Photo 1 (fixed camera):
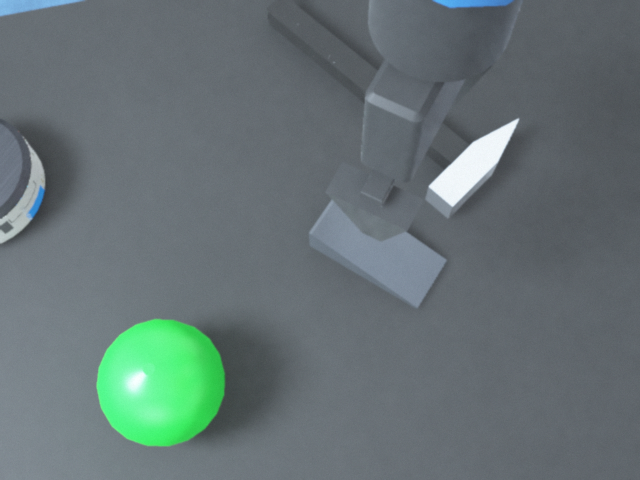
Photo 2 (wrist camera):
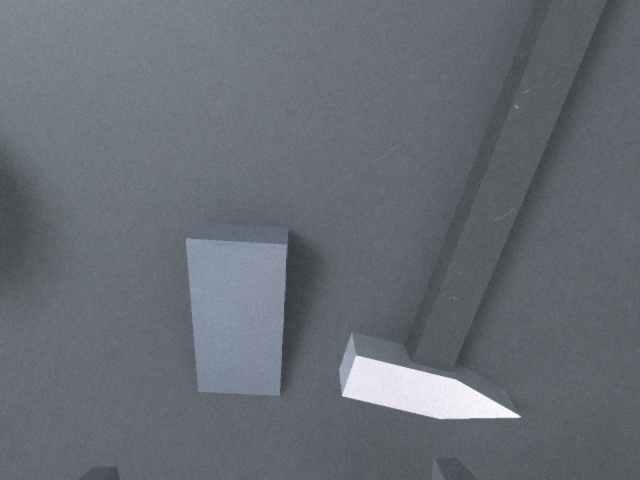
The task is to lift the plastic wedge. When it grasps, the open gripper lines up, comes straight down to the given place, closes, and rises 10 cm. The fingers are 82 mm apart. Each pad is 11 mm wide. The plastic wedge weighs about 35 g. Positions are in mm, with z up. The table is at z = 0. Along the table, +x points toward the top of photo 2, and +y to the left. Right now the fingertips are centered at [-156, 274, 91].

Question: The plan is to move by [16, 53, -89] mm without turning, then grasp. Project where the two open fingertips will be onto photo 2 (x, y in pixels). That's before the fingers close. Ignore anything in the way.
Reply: [66, 291] and [260, 288]

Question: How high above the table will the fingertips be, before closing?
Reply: 3 mm

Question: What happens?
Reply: A finger hits the plastic wedge on the way in.
